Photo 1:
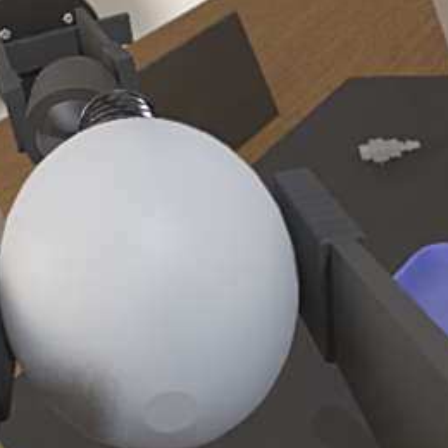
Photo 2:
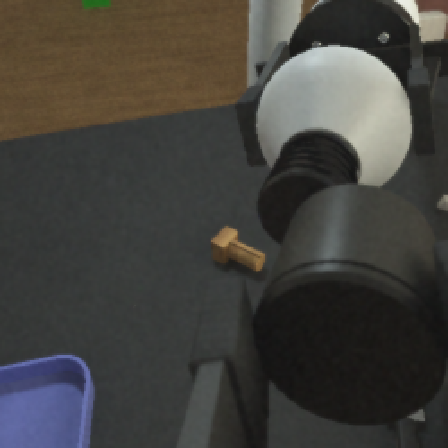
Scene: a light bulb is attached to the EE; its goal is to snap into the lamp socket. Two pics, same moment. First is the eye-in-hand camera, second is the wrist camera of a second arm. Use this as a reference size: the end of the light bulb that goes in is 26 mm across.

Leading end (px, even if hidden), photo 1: (118, 123)
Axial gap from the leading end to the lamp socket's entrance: 0.0068 m
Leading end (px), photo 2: (302, 215)
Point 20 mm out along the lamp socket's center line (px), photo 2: (366, 204)
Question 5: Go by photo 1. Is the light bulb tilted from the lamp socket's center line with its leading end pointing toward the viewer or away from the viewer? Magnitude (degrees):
1 degree away
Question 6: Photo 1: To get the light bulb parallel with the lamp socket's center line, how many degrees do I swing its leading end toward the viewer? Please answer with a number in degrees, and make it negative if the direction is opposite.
1
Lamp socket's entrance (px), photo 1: (76, 136)
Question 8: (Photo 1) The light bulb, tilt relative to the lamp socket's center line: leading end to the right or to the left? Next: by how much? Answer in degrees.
0 degrees
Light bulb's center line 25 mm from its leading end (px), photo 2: (318, 168)
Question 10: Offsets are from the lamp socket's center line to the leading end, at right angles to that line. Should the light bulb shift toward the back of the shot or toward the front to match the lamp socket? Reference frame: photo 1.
Toward the back
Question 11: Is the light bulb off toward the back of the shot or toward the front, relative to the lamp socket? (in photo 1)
Toward the front
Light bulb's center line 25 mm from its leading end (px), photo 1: (125, 167)
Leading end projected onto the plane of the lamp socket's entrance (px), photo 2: (297, 231)
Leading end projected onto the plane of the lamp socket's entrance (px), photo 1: (116, 113)
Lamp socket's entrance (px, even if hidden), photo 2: (360, 249)
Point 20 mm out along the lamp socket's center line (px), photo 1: (75, 170)
